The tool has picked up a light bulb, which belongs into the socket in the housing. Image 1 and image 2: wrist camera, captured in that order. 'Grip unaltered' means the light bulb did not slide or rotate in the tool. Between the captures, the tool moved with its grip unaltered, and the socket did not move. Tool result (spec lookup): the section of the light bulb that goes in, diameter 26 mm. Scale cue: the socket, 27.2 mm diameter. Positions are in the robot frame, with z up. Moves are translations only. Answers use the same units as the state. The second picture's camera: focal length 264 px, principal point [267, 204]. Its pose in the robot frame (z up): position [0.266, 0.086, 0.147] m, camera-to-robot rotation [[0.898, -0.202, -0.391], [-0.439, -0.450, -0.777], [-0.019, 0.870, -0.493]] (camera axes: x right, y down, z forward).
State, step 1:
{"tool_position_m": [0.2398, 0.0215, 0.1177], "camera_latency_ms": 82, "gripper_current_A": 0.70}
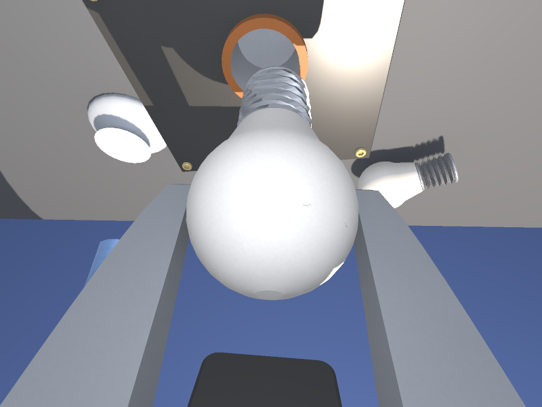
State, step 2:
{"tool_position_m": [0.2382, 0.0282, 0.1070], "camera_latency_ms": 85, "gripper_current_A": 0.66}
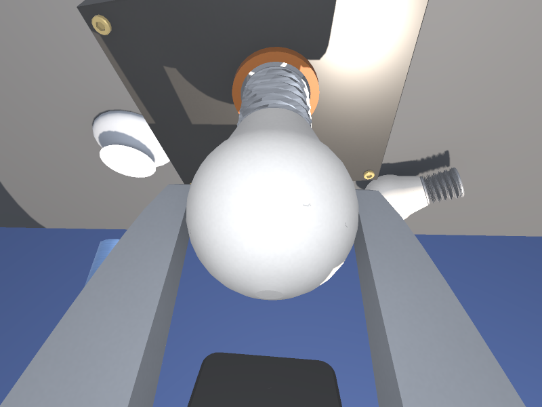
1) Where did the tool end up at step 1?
[0.2398, 0.0215, 0.1177]

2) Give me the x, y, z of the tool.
[0.2382, 0.0282, 0.1070]

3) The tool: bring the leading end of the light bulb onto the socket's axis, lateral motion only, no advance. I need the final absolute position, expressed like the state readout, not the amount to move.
[0.2381, 0.0282, 0.1070]
